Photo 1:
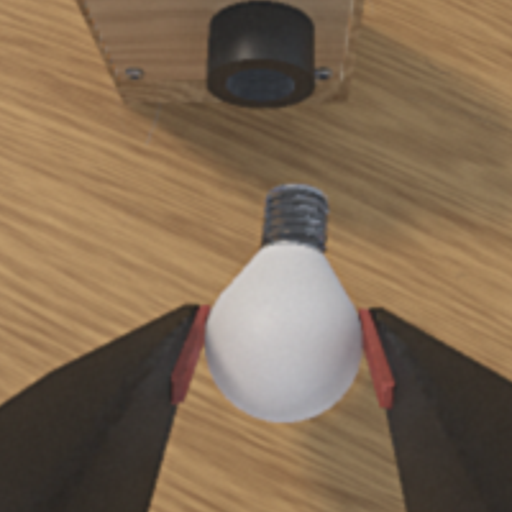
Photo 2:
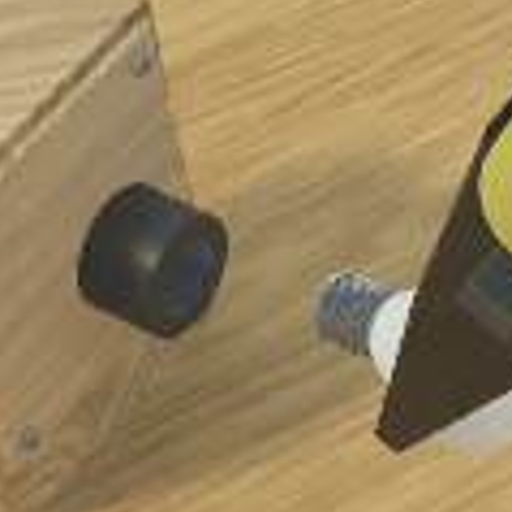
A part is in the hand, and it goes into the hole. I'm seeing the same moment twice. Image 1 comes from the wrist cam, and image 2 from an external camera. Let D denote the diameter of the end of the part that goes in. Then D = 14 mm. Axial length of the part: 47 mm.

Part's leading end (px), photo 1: (297, 198)
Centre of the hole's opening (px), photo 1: (260, 85)
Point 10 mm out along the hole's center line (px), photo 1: (259, 125)
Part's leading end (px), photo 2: (336, 304)
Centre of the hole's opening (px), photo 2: (187, 277)
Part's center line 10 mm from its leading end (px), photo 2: (379, 322)
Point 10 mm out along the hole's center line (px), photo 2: (232, 298)
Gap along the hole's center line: 27 mm
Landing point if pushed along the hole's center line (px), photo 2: (214, 247)
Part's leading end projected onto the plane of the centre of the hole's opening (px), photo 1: (298, 86)

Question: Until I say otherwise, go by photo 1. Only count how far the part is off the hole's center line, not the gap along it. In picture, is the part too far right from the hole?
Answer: Yes

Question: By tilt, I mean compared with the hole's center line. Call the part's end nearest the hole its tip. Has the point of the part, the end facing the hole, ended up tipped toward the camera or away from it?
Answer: Away from it

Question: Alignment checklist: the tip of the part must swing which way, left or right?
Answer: left

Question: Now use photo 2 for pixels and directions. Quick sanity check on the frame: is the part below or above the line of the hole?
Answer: Above

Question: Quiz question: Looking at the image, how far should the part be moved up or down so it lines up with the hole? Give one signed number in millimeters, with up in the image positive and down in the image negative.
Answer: -7 mm

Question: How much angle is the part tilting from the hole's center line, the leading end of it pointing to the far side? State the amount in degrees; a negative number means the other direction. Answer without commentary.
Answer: 10
